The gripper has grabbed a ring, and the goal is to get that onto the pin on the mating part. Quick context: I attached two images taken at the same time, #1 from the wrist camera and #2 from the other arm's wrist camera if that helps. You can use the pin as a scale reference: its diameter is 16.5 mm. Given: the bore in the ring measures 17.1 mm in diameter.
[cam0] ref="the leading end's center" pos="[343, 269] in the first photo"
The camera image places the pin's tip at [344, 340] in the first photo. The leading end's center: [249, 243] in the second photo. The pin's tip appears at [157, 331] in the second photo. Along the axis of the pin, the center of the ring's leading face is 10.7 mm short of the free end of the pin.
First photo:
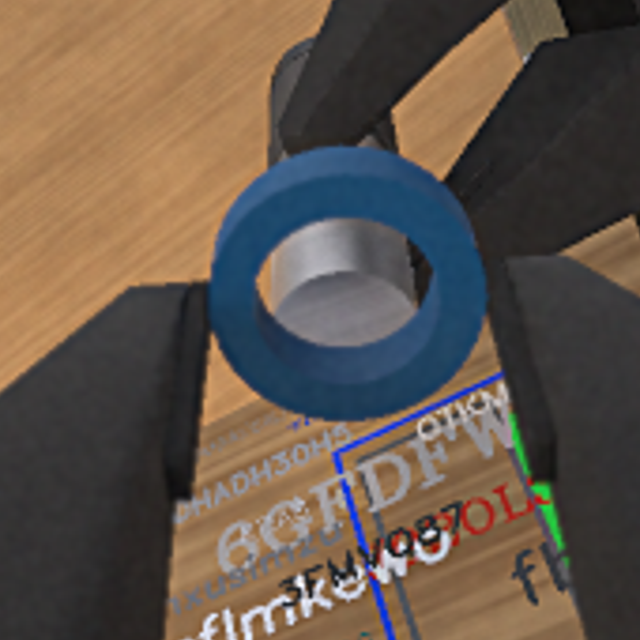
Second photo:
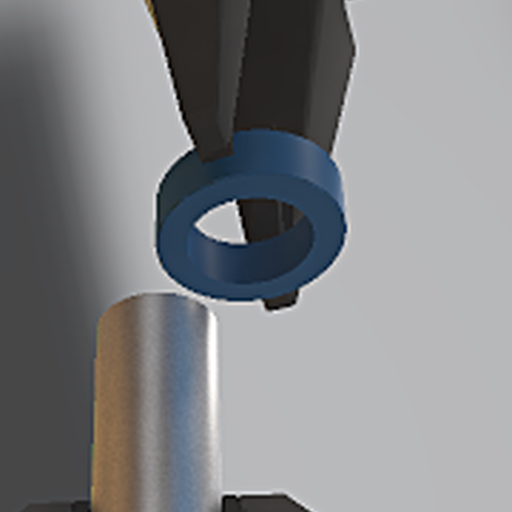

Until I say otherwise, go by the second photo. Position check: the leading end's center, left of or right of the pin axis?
Right
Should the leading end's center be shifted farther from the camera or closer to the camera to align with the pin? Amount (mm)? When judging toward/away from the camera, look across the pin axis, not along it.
4.3 mm farther
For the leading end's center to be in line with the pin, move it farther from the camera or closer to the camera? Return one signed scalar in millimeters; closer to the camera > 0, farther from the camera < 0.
-4.3
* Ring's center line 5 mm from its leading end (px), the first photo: [345, 291]
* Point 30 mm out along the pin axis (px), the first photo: [355, 497]
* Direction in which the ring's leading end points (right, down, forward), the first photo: [0.08, -0.45, 0.89]
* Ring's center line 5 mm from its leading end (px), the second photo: [248, 215]
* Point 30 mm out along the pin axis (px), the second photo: [157, 167]
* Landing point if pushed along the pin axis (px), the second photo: [252, 306]
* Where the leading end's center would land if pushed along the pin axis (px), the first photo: [340, 225]
